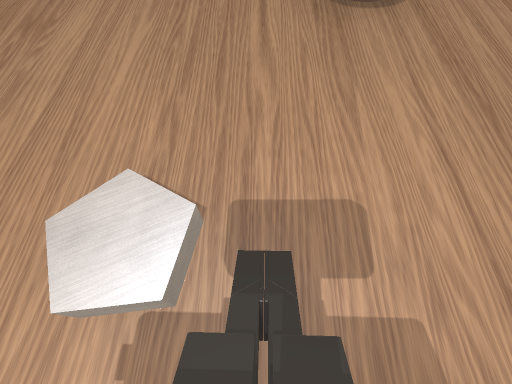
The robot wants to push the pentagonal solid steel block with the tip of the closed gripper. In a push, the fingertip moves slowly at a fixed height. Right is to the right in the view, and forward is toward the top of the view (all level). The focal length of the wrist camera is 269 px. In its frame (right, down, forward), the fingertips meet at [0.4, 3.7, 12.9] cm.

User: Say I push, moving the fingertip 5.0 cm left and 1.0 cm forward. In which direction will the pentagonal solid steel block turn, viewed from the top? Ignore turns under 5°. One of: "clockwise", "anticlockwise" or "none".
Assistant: none

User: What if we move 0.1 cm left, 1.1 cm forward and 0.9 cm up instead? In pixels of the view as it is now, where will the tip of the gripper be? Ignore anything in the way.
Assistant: [261, 239]

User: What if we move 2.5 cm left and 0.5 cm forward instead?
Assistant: [213, 257]

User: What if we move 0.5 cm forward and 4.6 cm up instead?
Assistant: [264, 219]
